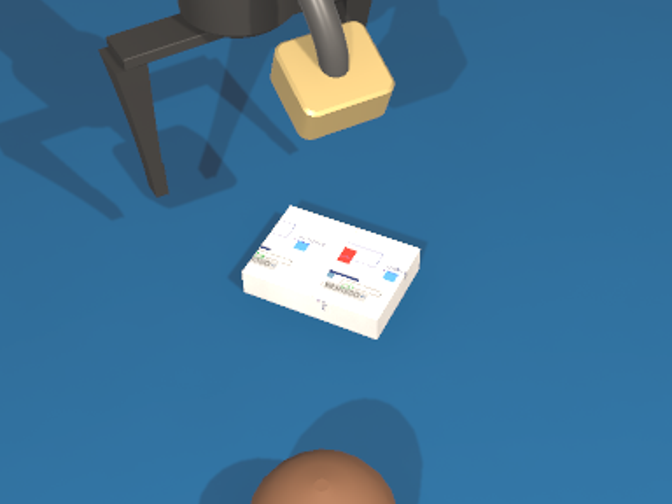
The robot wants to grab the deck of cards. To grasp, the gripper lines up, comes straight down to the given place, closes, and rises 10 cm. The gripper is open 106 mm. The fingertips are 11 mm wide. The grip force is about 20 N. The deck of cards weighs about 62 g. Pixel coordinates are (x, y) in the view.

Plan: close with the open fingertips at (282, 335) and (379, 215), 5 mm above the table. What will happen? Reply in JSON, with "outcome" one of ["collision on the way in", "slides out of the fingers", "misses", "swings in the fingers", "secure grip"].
{"outcome": "secure grip"}
